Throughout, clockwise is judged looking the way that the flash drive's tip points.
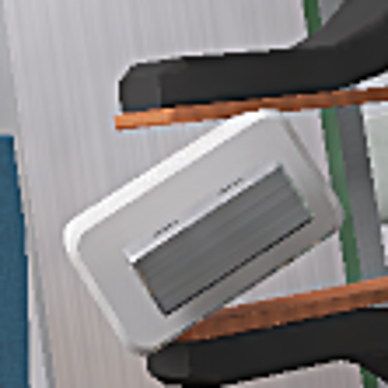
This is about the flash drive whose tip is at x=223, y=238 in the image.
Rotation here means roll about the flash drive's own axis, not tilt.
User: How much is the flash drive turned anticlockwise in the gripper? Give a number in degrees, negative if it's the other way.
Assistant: -26
